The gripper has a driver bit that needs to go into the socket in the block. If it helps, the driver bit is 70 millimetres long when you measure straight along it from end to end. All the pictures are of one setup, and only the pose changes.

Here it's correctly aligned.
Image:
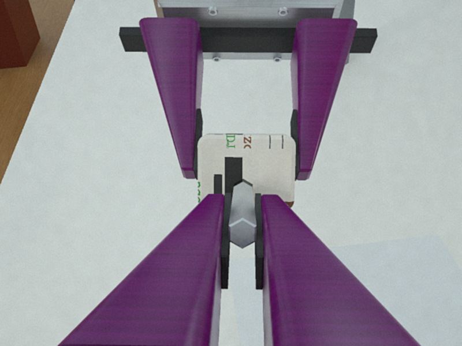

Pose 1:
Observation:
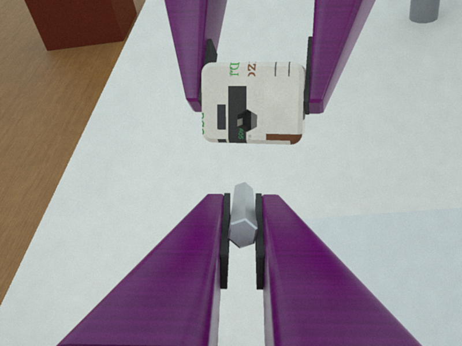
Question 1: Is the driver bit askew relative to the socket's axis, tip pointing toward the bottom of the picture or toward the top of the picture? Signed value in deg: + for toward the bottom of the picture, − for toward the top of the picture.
3

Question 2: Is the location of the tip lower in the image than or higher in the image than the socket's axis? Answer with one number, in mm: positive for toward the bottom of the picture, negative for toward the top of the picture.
30.4

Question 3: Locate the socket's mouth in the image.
[247, 120]

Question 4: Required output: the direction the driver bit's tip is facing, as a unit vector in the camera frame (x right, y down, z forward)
[0.02, -0.13, 0.99]

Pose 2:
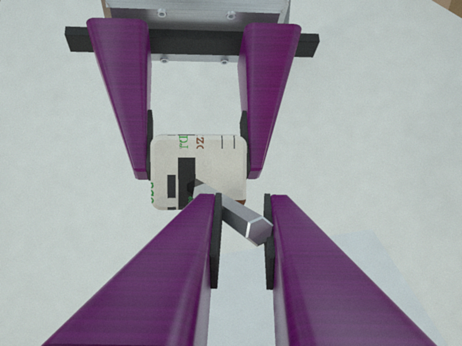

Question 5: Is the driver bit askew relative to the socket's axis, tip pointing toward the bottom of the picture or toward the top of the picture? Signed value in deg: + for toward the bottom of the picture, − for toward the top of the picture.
0

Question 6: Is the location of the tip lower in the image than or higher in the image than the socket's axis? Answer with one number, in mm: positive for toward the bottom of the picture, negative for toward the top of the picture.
0.0

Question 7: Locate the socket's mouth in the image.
[196, 189]

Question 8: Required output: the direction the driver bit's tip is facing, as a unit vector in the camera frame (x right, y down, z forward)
[-0.30, -0.11, 0.95]

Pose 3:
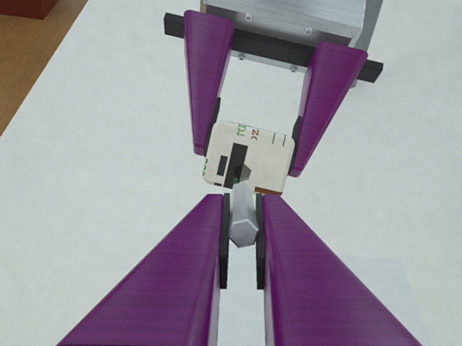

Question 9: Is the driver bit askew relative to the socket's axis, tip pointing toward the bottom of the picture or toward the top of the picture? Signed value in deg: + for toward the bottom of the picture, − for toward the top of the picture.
0

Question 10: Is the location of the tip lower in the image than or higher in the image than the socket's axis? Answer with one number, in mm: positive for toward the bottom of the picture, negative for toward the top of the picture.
2.5

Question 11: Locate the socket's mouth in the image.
[242, 173]

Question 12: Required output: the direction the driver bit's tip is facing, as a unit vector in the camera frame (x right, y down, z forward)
[0.01, -0.13, 0.99]

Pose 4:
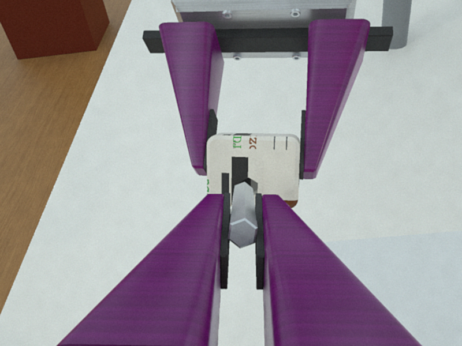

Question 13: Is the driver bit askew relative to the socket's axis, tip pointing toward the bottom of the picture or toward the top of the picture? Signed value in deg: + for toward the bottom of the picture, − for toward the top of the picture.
2

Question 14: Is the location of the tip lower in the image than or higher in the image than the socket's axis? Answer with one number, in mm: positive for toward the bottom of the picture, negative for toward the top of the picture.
-1.7

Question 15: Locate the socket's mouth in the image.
[248, 187]

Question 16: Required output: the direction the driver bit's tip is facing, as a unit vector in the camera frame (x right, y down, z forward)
[0.02, -0.13, 0.99]

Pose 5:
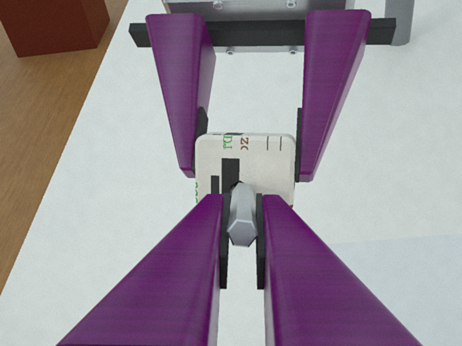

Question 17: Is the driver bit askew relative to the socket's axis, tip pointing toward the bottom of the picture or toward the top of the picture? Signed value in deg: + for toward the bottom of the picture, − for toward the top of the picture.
3

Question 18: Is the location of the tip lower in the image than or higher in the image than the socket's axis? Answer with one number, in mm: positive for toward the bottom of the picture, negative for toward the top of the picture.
-0.1

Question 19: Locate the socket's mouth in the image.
[240, 191]

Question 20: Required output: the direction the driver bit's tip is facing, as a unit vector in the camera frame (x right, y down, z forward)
[0.02, -0.13, 0.99]

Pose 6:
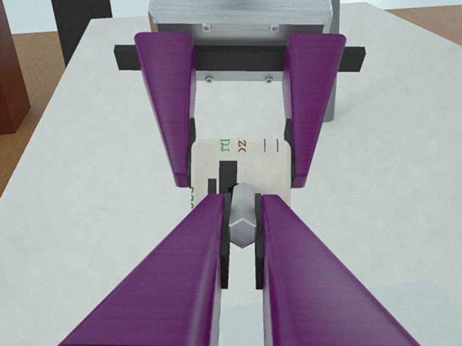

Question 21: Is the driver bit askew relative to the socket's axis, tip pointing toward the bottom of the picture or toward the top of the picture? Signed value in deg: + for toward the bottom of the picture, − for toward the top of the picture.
-9

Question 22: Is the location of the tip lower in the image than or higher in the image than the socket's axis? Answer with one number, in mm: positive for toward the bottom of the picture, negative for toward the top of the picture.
-1.0

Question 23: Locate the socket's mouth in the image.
[237, 194]

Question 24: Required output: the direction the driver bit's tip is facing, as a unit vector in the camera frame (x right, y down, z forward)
[0.02, -0.13, 0.99]
